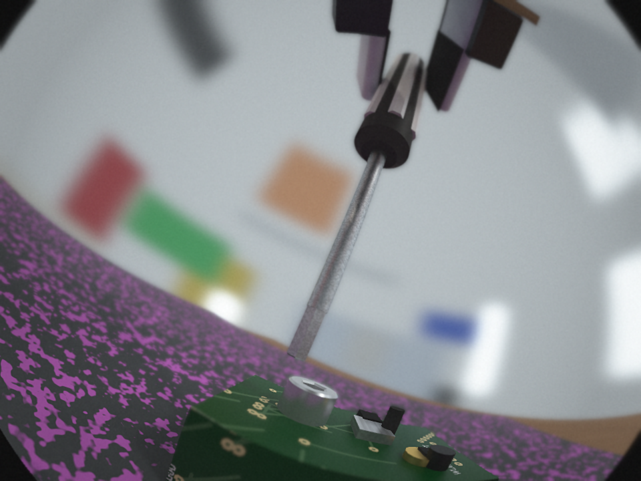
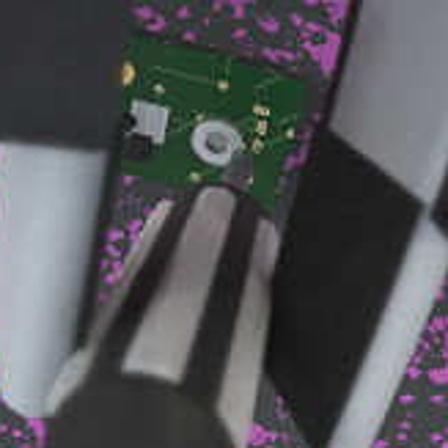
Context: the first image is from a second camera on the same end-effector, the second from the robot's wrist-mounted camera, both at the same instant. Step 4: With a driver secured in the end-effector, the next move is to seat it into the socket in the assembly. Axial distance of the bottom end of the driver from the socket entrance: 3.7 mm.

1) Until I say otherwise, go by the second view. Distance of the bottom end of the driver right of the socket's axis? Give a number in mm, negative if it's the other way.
5
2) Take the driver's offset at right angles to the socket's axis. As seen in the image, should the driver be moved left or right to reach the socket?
Left
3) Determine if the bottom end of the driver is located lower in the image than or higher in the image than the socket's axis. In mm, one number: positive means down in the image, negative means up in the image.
1
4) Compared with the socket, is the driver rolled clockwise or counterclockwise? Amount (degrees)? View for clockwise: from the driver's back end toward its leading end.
Unclear from this view: somewhere between 20° clockwise and 12° counterclockwise. I'd look again from closer, or from another side.
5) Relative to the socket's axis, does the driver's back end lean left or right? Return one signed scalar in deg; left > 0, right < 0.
1
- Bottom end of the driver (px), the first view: (295, 357)
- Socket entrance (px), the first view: (314, 385)
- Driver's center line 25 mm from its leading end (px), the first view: (344, 242)
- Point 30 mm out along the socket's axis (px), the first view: (368, 243)
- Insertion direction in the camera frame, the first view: [-0.37, 0.85, -0.37]
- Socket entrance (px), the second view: (216, 143)
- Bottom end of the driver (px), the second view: (242, 157)
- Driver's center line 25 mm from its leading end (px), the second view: (233, 186)
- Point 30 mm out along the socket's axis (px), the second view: (204, 176)
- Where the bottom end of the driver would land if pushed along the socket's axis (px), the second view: (243, 154)
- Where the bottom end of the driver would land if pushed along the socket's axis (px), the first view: (288, 374)
